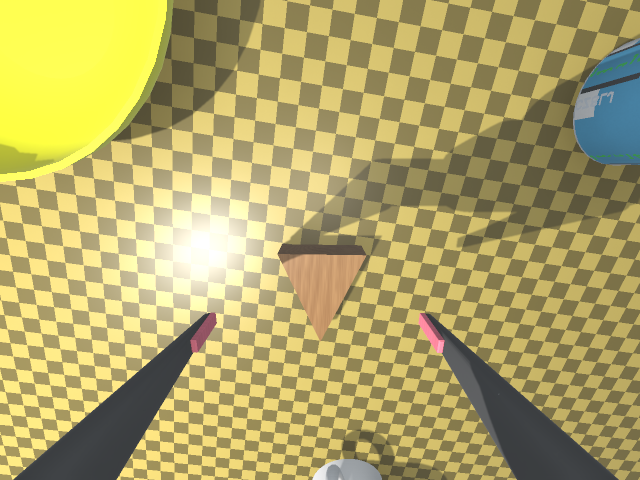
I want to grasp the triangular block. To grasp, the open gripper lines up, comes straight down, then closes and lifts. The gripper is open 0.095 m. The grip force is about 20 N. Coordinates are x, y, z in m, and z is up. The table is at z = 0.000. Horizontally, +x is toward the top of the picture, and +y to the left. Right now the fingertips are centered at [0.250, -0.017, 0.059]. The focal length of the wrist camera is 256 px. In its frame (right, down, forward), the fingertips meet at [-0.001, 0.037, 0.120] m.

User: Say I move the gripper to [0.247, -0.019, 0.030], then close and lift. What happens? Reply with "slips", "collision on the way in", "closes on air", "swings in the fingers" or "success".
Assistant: closes on air

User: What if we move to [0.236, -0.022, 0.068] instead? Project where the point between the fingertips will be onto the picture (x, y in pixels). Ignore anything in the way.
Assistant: [328, 355]

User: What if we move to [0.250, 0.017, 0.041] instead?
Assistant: [254, 298]

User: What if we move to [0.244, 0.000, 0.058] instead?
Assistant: [282, 326]

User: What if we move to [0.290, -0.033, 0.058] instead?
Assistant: [354, 234]

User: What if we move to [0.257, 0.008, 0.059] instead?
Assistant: [263, 304]

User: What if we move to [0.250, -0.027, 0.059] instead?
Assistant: [338, 317]

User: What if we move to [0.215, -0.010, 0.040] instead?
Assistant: [304, 351]
